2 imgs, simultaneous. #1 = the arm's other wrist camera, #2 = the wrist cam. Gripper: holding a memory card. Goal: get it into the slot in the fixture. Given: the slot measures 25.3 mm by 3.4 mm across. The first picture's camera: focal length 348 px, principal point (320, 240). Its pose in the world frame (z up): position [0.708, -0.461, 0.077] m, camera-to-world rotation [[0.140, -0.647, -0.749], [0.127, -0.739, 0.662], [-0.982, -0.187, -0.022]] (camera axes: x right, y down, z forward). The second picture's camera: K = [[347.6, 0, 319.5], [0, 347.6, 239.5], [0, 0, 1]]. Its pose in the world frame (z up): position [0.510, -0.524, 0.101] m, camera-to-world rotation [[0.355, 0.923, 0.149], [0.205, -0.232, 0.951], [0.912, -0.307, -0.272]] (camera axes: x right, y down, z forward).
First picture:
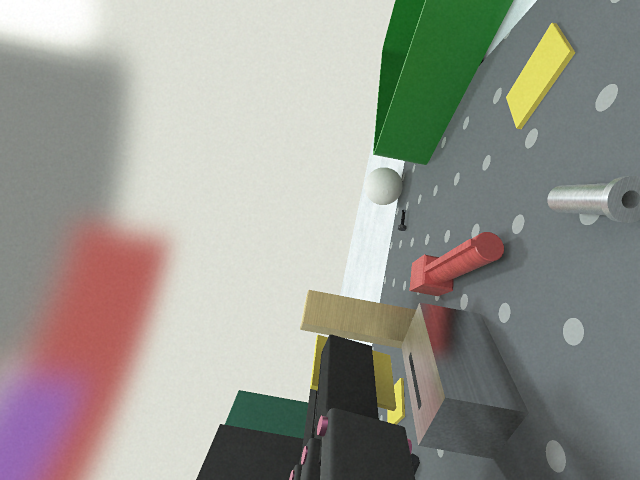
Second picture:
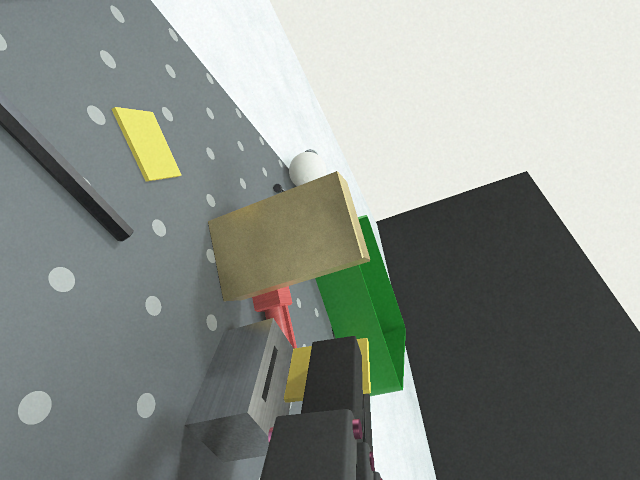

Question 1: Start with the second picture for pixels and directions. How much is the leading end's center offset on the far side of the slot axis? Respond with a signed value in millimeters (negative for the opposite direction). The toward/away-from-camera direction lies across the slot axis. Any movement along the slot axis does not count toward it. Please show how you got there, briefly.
The second picture: leading end at (289, 373), slot at (270, 371)
The first picture: leading end at (392, 381), slot at (414, 378)
Let g be the gap along the axis, d the offset away from the second picture's camera, and s the offset downward in the second picture
s ≈ 2.3 mm
In the second picture it looks 7.2 mm out along the axis: 0.88 g + 0.48 d = 7.2
In the first picture it looks 2.4 mm across the axis (down is positive): -0.99 d + 0.11 s = 2.4
Solving: g = 9.4 mm, d = -2.2 mm
=> -2.2

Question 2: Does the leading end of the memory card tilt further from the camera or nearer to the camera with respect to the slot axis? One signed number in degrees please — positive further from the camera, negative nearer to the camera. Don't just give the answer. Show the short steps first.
Leading end at (289, 373)
30 mm back along its center line: (363, 364)
If it were straight, that would be at (360, 357)
The difference has a component of 1.9 px further from the camera
At about 0.67 px/mm, that's 1.9 / 0.67 = 2.8 mm
Its tail end leans asin(2.8 / 30) = 5° that way, so its leading end points nearer to the camera
=> -5

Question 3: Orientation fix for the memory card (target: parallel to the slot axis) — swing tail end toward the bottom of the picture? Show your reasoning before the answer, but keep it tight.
Leading end at (289, 373)
30 mm back along its center line: (363, 364)
If it were straight, that would be at (360, 357)
The difference has a component of 7.1 px toward the bottom of the picture
At about 2.83 px/mm, that's 7.1 / 2.83 = 2.5 mm
Its tail end leans asin(2.5 / 30) = 5° that way, so its leading end points toward the top of the picture
=> no

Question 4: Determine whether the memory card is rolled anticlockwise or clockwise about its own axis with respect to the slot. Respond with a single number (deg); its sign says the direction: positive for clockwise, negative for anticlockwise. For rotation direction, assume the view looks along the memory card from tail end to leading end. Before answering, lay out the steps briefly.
Across its leading end, its midline runs from (284, 401) to (293, 350)
Matched to the slot, that would run from (284, 401) to (293, 349)
So it's rolled about 1° clockwise
=> +1

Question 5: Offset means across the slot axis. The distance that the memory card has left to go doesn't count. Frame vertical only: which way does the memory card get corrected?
Toward the top

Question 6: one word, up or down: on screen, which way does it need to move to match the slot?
up

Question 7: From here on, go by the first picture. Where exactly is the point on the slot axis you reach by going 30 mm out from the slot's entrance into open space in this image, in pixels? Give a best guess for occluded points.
(340, 365)

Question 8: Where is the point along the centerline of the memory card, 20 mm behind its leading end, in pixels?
(343, 367)

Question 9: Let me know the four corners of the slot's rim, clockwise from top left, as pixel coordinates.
(411, 351), (421, 404), (418, 410), (408, 356)

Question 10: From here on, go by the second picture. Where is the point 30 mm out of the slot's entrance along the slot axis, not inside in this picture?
(337, 356)

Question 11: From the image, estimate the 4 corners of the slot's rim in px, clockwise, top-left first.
(274, 345), (277, 350), (265, 402), (261, 397)

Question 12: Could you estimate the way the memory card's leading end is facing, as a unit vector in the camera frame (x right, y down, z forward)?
[-0.96, 0.20, 0.21]

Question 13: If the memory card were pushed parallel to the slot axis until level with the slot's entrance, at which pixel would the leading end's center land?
(268, 378)

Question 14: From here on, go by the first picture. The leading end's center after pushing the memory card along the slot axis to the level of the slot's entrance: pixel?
(415, 385)

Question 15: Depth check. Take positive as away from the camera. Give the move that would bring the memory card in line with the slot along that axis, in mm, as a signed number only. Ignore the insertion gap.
+2.0

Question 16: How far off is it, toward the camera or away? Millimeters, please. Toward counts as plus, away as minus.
+2.0 mm
